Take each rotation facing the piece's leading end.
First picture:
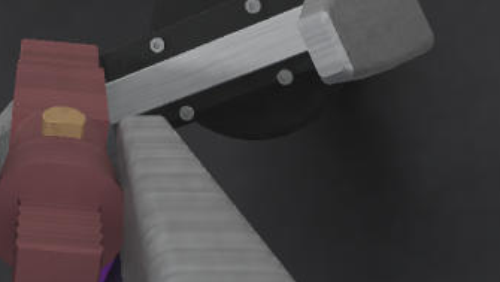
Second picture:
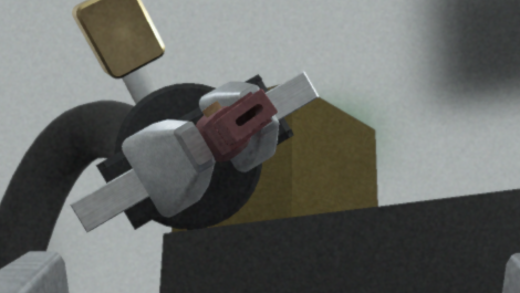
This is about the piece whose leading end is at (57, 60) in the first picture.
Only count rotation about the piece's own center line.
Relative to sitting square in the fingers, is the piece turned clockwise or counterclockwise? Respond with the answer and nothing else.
counterclockwise

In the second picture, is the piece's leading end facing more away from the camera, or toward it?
toward
